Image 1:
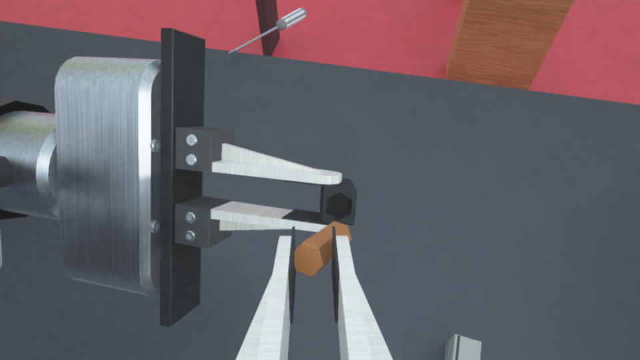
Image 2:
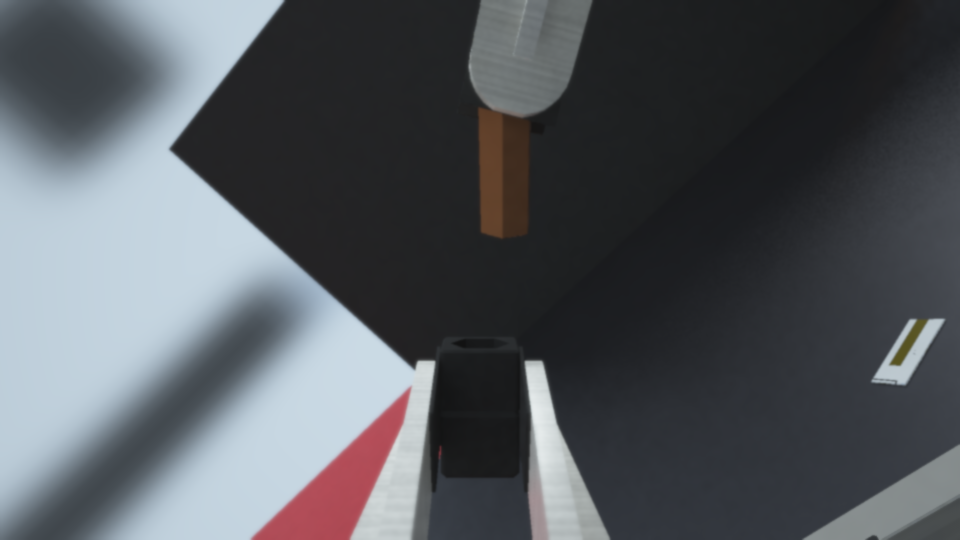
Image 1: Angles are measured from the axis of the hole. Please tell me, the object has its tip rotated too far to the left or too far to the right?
Too far to the right.
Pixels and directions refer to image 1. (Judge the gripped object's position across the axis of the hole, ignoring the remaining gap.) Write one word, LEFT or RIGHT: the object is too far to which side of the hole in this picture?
LEFT
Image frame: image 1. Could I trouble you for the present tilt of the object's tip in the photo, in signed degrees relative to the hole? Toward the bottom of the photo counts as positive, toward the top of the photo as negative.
+3°
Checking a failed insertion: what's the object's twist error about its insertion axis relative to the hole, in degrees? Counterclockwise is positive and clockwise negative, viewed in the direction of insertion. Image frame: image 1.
22°
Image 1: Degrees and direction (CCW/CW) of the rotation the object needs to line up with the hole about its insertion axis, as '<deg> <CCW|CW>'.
22 CW
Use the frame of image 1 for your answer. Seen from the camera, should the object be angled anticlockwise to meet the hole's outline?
No
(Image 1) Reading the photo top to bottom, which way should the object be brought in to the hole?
Toward the top
